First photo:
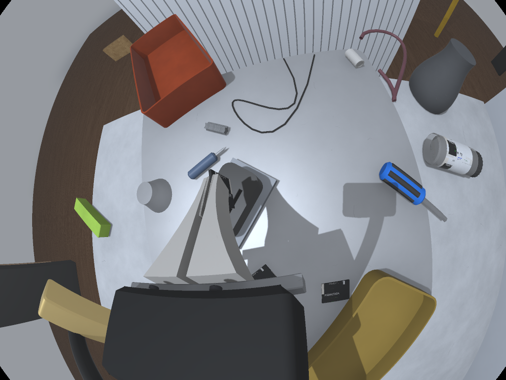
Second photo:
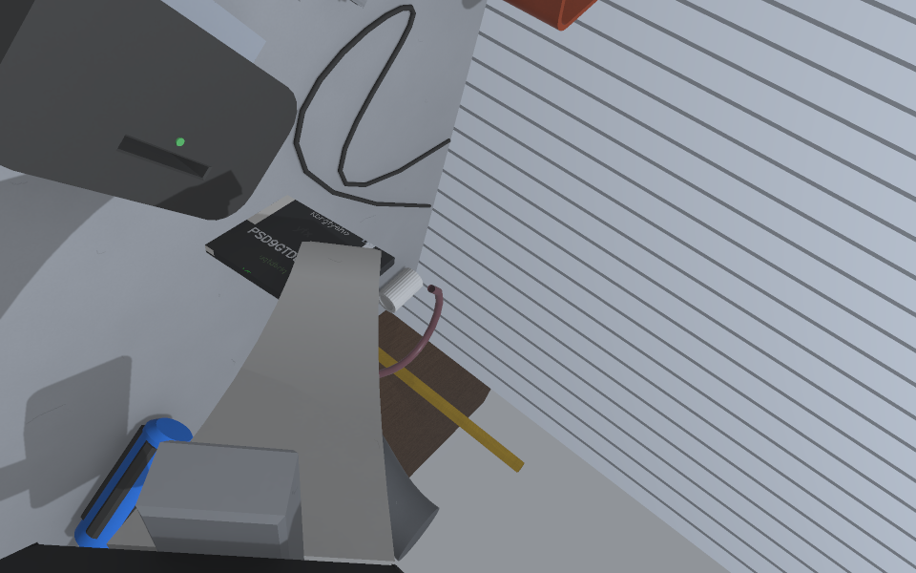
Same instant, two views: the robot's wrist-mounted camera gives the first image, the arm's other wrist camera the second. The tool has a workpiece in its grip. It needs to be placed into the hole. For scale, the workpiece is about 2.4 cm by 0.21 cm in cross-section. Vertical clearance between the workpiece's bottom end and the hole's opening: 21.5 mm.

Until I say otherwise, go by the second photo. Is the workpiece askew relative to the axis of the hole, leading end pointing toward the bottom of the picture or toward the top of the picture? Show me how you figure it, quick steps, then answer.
Leading end at [248, 221]
10 mm back along its center line: [281, 242]
If it were straight, that would be at [279, 245]
The difference has a component of 4.3 px toward the top of the picture
At about 4.61 px/mm, that's 4.3 / 4.61 = 0.9 mm
Its tail end leans asin(0.9 / 10) = 5° that way, so its leading end points toward the bottom of the picture
Answer: Down

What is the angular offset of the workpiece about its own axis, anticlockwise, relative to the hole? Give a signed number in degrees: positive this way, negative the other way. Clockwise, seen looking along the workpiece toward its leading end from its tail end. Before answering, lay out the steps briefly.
Across its leading end, its midline runs from [204, 248] to [286, 198]
Matched to the hole, that would run from [211, 211] to [279, 230]
So it's rolled about 42° anticlockwise
Answer: 42

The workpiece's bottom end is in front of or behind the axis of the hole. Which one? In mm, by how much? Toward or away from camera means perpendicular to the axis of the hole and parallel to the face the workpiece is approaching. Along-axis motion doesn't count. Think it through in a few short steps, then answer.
The second photo: leading end at [248, 221], hole at [168, 159]
The first photo: leading end at [231, 194], hole at [234, 201]
Let g be the gap along the axis, d the offset away from the second photo's camera, and s the offset downward in the second photo
s ≈ 0.0 mm
In the second photo it looks 20.2 mm out along the axis: 0.73 g + 0.68 d = 20.2
In the first photo it looks -5.6 mm across the axis (down is positive): -0.85 d + 0.52 s = -5.6
Solving: g = 21.5 mm, d = 6.6 mm
Answer: 6.6 mm behind
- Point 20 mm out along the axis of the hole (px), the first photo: [226, 200]
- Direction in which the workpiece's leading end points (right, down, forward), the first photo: [0.29, 0.17, 0.94]
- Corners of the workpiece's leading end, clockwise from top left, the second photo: [204, 244], [286, 194], [287, 201], [205, 251]
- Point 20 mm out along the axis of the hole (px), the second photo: [228, 206]
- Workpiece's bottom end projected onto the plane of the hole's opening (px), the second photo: [185, 172]
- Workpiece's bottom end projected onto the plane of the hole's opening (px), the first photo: [238, 196]
